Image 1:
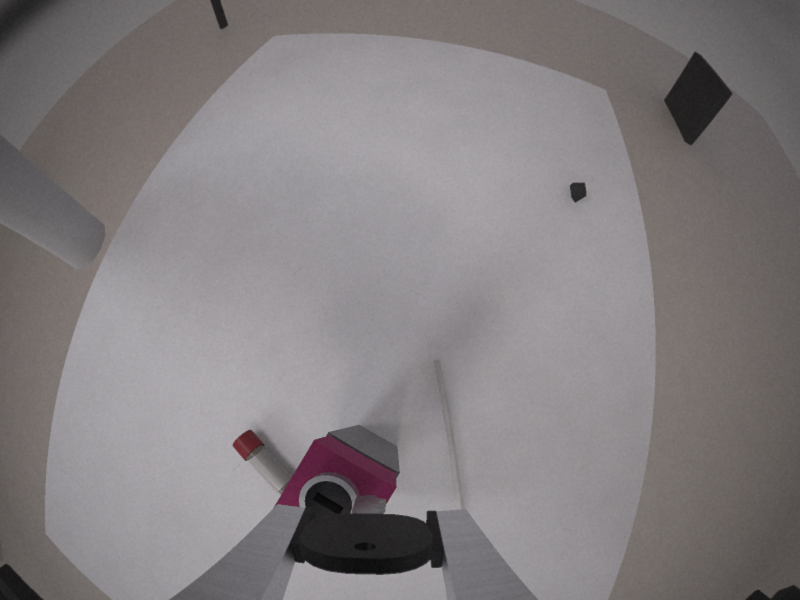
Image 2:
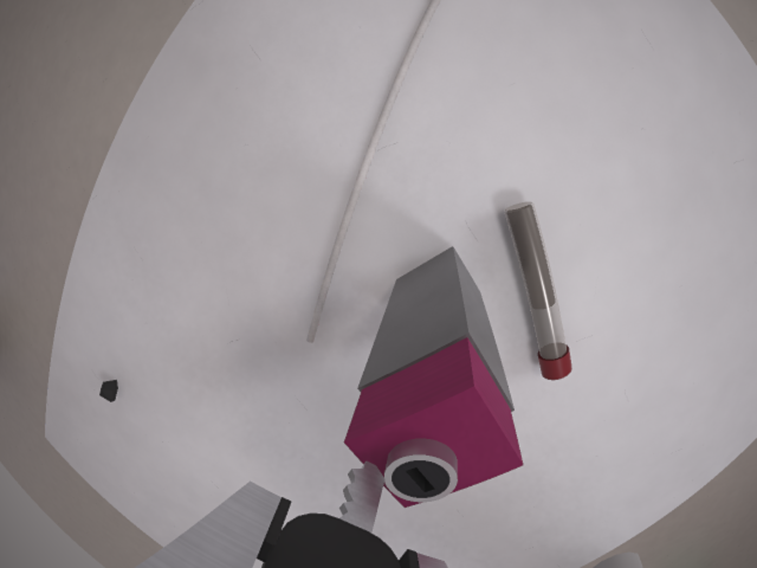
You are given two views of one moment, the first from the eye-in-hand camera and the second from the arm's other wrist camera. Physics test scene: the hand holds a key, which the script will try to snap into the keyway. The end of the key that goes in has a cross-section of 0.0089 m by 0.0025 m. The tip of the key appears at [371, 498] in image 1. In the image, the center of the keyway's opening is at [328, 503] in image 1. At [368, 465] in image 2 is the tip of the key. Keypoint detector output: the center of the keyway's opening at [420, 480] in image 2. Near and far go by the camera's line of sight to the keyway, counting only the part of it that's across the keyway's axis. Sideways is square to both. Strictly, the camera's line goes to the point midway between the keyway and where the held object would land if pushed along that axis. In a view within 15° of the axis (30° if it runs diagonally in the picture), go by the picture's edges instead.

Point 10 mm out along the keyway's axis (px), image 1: [321, 512]
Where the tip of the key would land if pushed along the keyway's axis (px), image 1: [371, 498]
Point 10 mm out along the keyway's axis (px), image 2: [417, 510]
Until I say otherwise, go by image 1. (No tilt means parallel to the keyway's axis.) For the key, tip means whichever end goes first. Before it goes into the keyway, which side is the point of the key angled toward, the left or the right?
It's angled toward the left.
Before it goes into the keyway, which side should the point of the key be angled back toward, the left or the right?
It should be angled back toward the right.
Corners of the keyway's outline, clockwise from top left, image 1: [317, 491], [344, 507], [339, 515], [312, 499]
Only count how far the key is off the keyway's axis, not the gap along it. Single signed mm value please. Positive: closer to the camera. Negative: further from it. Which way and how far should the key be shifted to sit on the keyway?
-8.1
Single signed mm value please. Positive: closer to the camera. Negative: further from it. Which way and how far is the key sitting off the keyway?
8.1
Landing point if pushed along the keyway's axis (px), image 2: [369, 465]
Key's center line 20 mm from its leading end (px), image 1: [369, 519]
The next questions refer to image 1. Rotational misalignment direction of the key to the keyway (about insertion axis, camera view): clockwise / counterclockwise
counterclockwise
